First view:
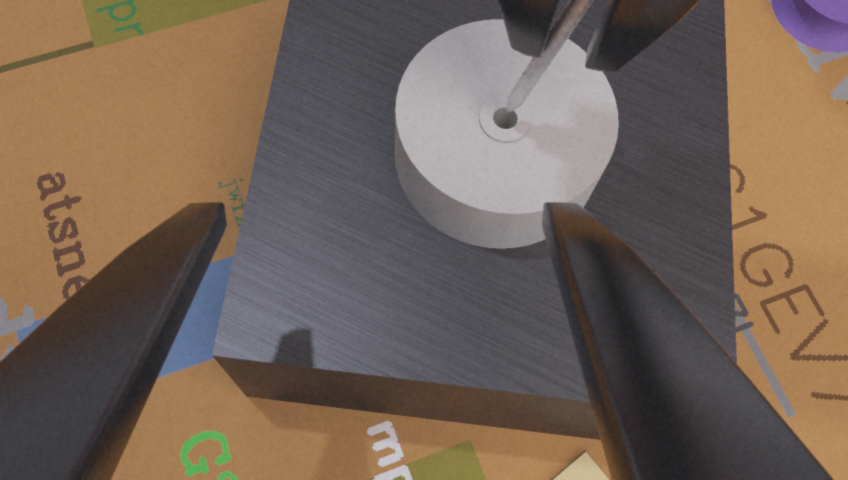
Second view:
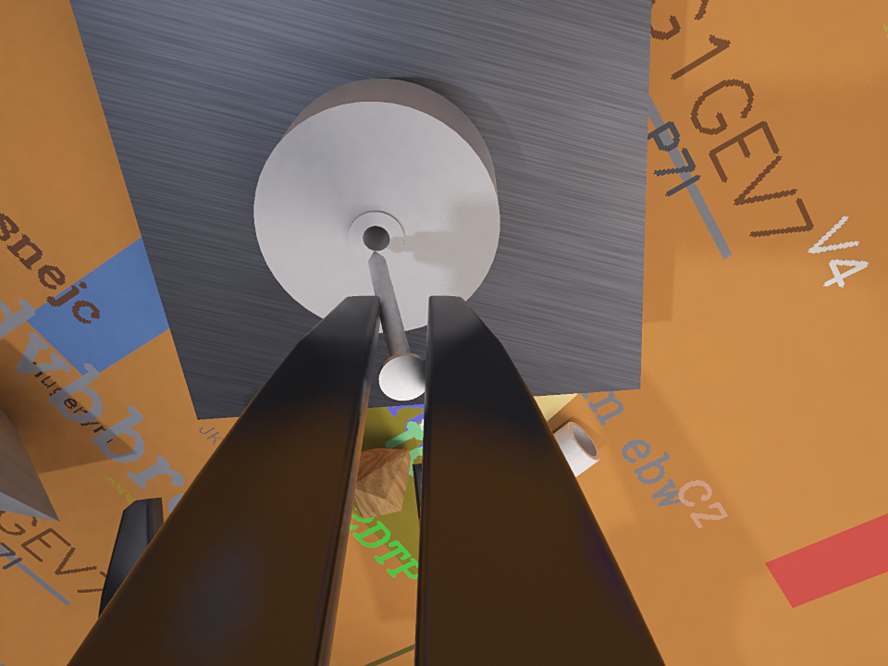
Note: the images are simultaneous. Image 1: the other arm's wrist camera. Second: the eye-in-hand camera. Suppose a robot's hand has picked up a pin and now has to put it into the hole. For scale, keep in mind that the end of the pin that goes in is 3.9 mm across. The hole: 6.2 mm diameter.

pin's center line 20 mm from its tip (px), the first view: (537, 67)
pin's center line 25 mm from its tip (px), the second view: (386, 301)
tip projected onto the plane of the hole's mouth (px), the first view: (504, 122)
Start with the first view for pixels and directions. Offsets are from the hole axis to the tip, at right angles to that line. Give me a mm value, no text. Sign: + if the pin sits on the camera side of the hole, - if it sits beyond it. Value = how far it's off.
1
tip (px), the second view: (374, 252)
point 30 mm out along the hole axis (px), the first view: (524, 45)
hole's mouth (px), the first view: (505, 118)
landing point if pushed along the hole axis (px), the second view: (376, 243)
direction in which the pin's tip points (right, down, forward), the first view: [-0.23, 0.34, 0.91]
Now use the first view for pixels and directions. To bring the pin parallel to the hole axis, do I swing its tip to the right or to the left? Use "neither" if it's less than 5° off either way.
right
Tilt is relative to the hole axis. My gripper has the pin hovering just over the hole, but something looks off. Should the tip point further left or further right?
Further right.
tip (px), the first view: (507, 112)
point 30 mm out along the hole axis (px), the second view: (361, 299)
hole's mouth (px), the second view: (376, 238)
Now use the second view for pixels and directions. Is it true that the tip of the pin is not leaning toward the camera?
Yes
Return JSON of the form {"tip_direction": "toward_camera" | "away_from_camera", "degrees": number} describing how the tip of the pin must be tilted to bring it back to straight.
{"tip_direction": "toward_camera", "degrees": 4}
